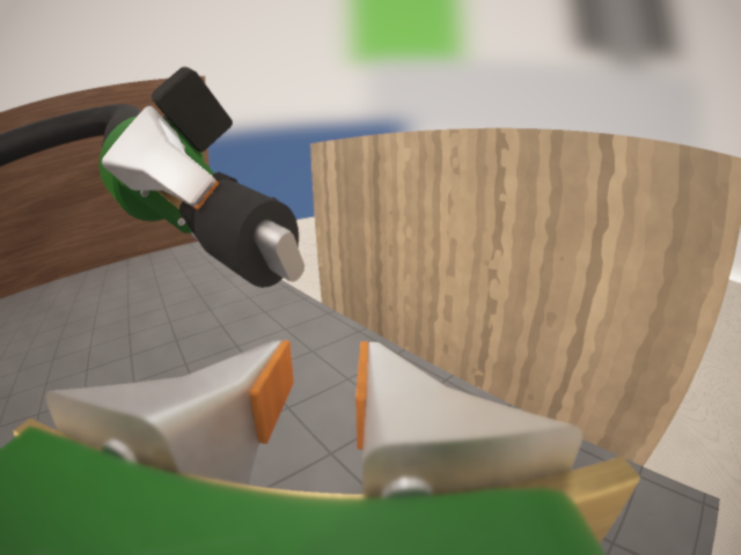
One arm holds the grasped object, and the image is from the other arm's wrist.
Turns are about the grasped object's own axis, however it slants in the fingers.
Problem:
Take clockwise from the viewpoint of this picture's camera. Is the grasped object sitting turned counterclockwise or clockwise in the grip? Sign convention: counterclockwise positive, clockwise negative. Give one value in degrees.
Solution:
-14
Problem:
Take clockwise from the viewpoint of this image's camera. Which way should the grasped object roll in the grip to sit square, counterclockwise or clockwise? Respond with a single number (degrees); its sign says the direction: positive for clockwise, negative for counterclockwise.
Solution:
-14
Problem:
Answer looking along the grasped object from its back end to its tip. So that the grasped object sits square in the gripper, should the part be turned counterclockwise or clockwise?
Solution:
Clockwise
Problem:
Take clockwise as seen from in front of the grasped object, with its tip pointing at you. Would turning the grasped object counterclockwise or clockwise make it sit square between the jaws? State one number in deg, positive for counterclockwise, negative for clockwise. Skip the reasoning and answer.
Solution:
+14
